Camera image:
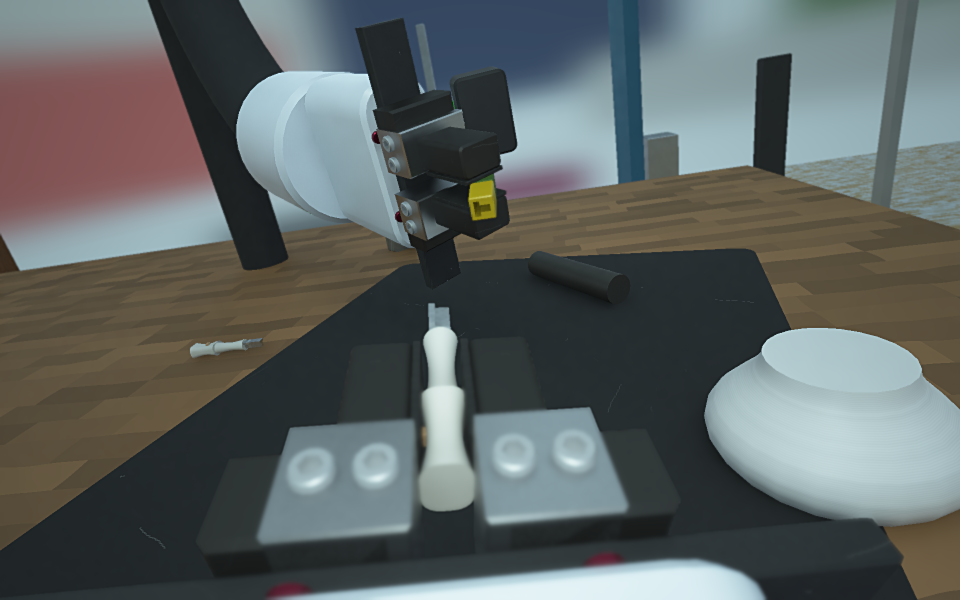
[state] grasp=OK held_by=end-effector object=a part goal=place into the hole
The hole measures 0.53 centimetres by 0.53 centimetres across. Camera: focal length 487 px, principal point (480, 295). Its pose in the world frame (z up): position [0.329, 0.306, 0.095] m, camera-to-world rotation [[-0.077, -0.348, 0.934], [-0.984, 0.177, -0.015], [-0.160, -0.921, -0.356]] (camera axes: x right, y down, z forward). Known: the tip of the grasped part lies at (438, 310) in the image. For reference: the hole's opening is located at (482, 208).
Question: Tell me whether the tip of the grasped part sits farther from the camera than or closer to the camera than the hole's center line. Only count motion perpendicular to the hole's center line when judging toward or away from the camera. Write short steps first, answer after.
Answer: Tip at (438, 310), hole at (482, 208)
Gap along the axis ≈ 50.6 mm
Pushed straight in, it lands at (454, 222)
Its miss has a component of 17.0 px farther from the camera
Scale that way ≈ 2.82 px/mm
Offset = 17.0 / 2.82 = 6.0 mm
Answer: Farther

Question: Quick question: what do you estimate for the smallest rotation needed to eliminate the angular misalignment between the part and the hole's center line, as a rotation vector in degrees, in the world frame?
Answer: [2, 0, -7]

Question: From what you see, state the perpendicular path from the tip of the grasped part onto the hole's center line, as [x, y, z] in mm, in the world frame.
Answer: [-2.1, -9.7, 3.2]

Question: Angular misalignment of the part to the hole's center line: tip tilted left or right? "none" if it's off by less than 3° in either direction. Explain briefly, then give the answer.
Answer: Tip at (438, 310)
30 mm back along its center line: (443, 398)
If it were straight, that would be at (423, 401)
The difference has a component of 19.5 px right
At about 5.21 px/mm, that's 19.5 / 5.21 = 3.7 mm
Its tail end leans asin(3.7 / 30) = 7° that way, so its tip points left
Answer: Left

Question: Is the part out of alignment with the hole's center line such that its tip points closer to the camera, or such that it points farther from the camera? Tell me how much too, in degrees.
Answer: Farther, 2°

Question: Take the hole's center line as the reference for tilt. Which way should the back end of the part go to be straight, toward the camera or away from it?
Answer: Away from the camera, by 2°.

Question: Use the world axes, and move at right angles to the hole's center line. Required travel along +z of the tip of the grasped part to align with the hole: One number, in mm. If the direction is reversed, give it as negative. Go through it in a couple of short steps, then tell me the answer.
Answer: Move right ≈ 8.5 mm, along [-0.08, -0.95, -0.29]
Move farther from the camera ≈ -6.0 mm, along [0.24, 0.26, -0.94]
z: 8.5 × -0.29 + -6.0 × -0.94 = 3.2 mm
Answer: +3.2

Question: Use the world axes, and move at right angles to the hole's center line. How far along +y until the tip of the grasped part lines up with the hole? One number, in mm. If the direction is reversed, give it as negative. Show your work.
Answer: Move right ≈ 8.5 mm, along [-0.08, -0.95, -0.29]
Move farther from the camera ≈ -6.0 mm, along [0.24, 0.26, -0.94]
y: 8.5 × -0.95 + -6.0 × 0.26 = -9.6 mm
Answer: -9.6

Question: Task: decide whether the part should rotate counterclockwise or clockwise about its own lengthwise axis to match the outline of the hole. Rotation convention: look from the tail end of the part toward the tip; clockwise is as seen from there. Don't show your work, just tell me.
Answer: Counterclockwise

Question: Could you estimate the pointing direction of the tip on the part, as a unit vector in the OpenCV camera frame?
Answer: [-0.10, -0.53, 0.84]
